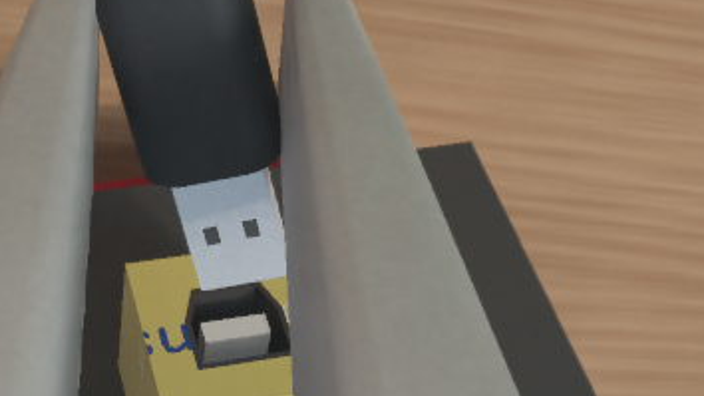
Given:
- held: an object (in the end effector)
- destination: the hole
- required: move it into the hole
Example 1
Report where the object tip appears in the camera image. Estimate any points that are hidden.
[246, 261]

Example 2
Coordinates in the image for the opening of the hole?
[236, 322]

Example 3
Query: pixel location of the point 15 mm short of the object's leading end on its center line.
[207, 120]

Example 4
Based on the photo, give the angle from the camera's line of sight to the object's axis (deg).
57

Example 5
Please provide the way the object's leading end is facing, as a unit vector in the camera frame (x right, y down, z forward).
[0.25, 0.87, 0.42]

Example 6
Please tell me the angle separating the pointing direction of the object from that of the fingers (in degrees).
102

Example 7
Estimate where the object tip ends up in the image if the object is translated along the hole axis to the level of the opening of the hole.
[236, 321]

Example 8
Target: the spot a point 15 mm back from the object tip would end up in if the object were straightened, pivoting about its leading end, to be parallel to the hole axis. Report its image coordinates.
[263, 152]

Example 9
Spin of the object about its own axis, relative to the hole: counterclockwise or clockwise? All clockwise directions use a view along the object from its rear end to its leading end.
clockwise

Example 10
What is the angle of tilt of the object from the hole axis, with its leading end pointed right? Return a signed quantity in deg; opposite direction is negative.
+20

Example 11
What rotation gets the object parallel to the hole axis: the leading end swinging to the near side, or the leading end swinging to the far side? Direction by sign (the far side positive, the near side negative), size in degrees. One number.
+16
